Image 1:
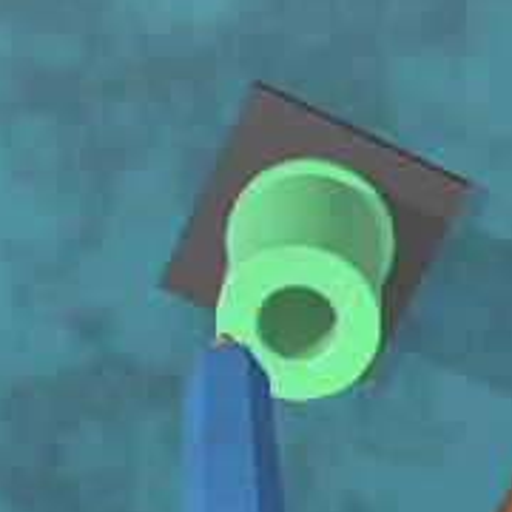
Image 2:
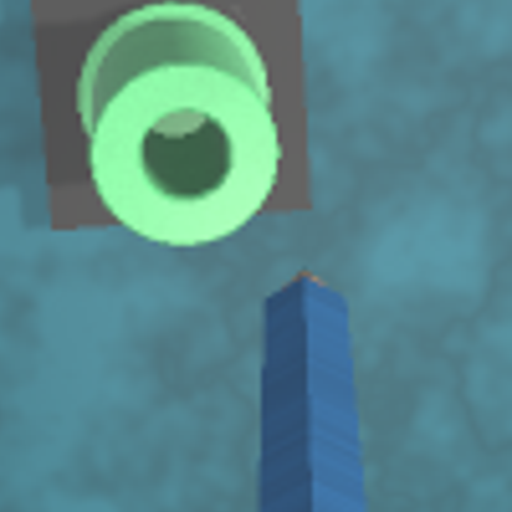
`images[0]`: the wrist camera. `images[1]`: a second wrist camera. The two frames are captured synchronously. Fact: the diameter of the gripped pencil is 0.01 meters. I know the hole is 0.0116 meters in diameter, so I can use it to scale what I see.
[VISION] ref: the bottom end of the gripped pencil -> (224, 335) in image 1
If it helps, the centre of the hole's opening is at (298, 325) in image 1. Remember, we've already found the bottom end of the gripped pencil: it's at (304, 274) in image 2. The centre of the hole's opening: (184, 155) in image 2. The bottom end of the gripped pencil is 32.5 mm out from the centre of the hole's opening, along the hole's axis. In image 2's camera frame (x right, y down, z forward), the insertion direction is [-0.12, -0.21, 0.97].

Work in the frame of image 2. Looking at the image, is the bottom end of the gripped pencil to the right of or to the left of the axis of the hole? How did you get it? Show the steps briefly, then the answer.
Leading end at (304, 274), hole at (184, 155)
Gap along the axis ≈ 32.5 mm
Pushed straight in, it lands at (277, 199)
Its miss has a component of 91.9 px to the right
Scale that way ≈ 7.65 px/mm
Offset = 91.9 / 7.65 = 12.0 mm
Final answer: Right

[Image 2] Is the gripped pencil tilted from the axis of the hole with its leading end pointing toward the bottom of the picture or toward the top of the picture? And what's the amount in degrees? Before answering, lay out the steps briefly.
Leading end at (304, 274)
50 mm back along its center line: (311, 483)
If it were straight, that would be at (368, 450)
The difference has a component of 31.6 px toward the bottom of the picture
At about 10.93 px/mm, that's 31.6 / 10.93 = 2.9 mm
Its tail end leans asin(2.9 / 50) = 3° that way, so its leading end points toward the top of the picture
Final answer: Up, 3 degrees

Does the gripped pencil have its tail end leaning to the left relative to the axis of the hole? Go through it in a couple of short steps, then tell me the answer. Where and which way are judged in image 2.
Leading end at (304, 274)
50 mm back along its center line: (311, 483)
If it were straight, that would be at (368, 450)
The difference has a component of 56.6 px to the left
At about 11.62 px/mm, that's 56.6 / 11.62 = 4.9 mm
Its tail end leans asin(4.9 / 50) = 6° that way, so its leading end points to the right
Final answer: Yes

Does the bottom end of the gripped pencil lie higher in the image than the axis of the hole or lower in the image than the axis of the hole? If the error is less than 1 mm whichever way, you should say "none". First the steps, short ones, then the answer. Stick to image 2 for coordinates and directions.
Leading end at (304, 274), hole at (184, 155)
Gap along the axis ≈ 32.5 mm
Pushed straight in, it lands at (277, 199)
Its miss has a component of 46.7 px toward the bottom of the picture
Scale that way ≈ 7.41 px/mm
Offset = 46.7 / 7.41 = 6.3 mm
Final answer: Lower

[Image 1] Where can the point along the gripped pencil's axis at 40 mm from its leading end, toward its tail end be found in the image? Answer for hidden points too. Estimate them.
(231, 483)

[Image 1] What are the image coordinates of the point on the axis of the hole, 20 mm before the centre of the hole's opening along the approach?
(290, 380)

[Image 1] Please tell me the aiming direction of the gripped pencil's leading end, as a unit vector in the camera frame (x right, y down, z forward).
[-0.02, -0.27, 0.96]

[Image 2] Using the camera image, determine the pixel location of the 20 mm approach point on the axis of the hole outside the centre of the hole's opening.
(191, 195)

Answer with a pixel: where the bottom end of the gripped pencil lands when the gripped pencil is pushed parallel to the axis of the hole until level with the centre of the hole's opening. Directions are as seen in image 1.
(246, 251)

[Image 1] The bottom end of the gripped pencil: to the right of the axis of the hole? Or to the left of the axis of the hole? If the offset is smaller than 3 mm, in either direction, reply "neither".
Left

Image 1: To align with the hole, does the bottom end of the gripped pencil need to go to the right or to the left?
Right

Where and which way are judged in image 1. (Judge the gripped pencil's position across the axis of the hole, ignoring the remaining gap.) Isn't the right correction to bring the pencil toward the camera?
No

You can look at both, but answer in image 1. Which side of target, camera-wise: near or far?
Near.
